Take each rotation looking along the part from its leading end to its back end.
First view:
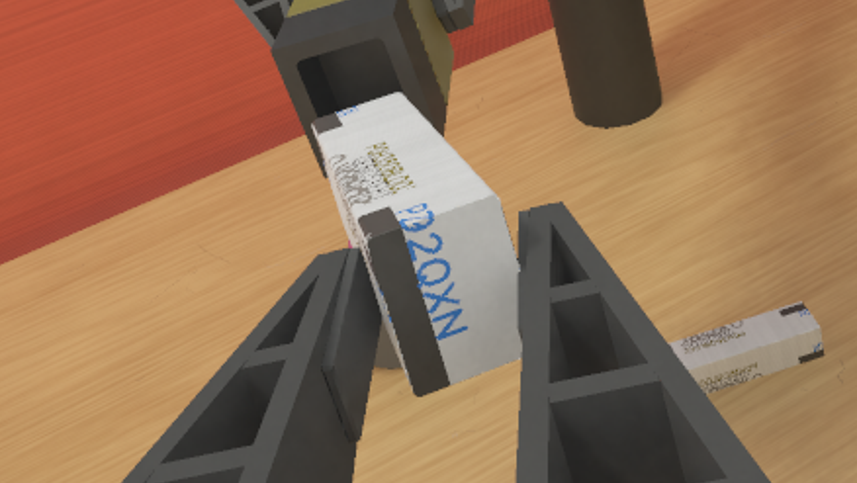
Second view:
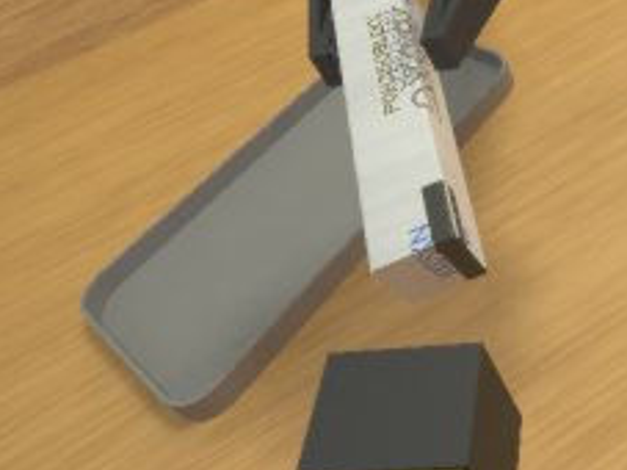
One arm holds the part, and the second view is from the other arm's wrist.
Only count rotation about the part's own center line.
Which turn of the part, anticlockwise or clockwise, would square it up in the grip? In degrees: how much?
Anticlockwise, 2 degrees
